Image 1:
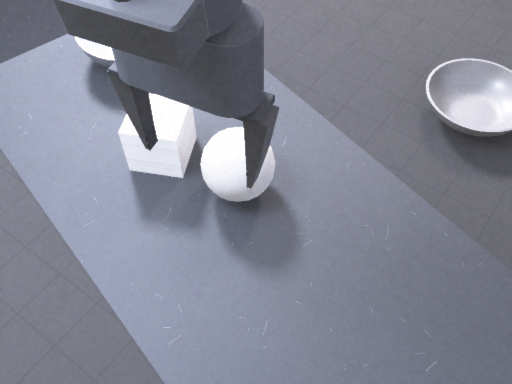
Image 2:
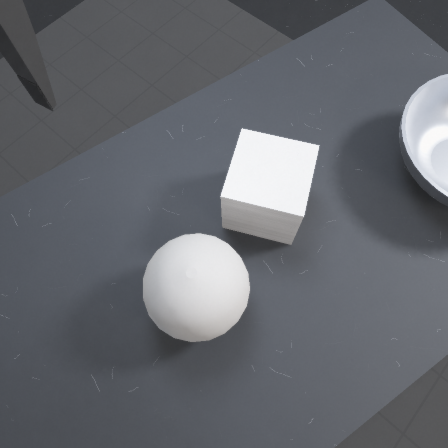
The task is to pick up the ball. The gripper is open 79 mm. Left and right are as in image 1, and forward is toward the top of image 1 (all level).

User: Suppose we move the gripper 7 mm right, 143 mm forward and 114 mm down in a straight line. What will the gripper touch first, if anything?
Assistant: The ball
